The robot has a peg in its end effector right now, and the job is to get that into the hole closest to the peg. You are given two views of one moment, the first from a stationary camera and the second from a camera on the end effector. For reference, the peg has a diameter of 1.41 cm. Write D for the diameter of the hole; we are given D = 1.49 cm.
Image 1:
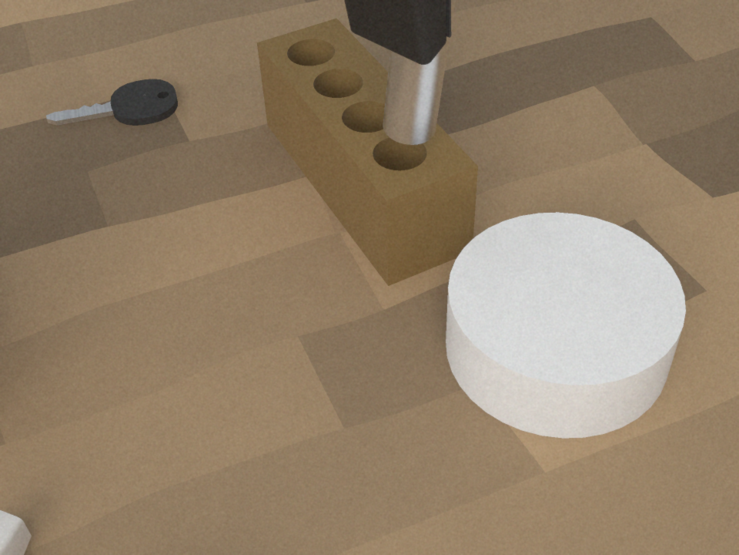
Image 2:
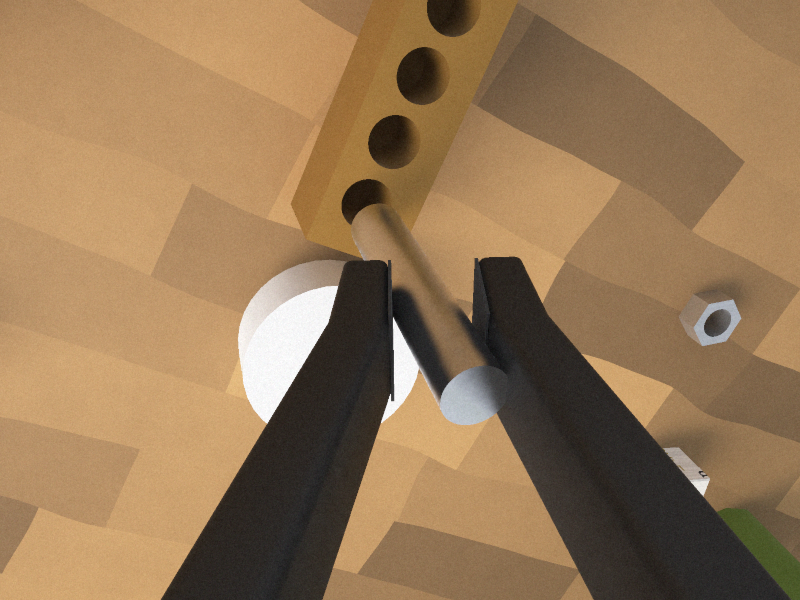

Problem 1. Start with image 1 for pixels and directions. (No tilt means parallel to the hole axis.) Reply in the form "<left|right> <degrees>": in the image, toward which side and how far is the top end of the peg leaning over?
right 5
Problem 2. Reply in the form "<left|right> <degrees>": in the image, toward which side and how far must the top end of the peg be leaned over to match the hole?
left 5
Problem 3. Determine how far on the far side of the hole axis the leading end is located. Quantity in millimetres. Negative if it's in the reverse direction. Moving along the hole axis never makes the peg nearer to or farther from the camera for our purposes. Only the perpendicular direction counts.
-1.8
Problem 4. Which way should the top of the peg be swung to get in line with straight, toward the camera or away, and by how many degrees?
Away from the camera, 3°
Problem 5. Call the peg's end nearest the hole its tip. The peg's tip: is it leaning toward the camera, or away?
away
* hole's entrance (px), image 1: (399, 153)
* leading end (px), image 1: (409, 127)
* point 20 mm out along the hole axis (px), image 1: (399, 92)
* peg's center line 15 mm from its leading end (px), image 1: (415, 81)
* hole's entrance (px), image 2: (367, 204)
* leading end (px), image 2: (376, 227)
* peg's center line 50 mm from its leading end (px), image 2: (435, 327)
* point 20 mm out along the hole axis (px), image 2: (384, 228)
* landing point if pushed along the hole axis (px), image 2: (367, 215)
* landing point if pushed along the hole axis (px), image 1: (409, 157)
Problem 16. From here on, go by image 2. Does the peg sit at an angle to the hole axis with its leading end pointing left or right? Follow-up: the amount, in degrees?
left, 1°
